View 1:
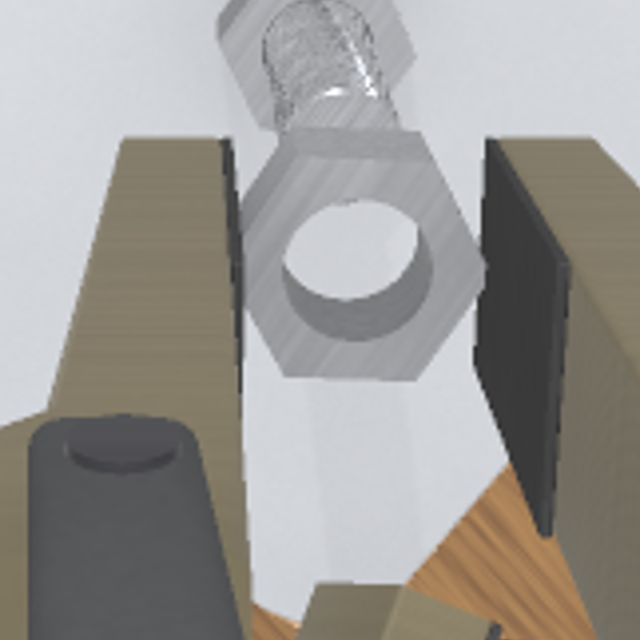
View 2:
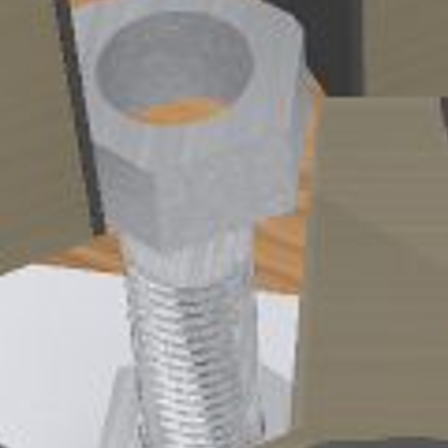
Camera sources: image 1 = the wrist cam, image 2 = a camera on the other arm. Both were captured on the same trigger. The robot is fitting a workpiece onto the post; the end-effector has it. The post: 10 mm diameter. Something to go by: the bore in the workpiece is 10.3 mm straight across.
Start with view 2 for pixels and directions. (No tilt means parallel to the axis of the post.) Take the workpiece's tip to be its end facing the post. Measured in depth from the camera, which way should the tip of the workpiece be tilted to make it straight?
Away from the camera

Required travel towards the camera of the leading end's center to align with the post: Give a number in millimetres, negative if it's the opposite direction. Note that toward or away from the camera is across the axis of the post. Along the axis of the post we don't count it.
-2.4
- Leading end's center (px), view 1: (347, 233)
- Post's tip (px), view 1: (342, 148)
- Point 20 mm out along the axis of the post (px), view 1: (367, 244)
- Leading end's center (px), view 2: (185, 153)
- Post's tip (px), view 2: (186, 231)
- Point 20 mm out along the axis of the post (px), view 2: (172, 49)
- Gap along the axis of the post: 12.0 mm
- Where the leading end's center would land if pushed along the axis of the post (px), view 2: (192, 257)
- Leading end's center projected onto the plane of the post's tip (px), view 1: (334, 176)
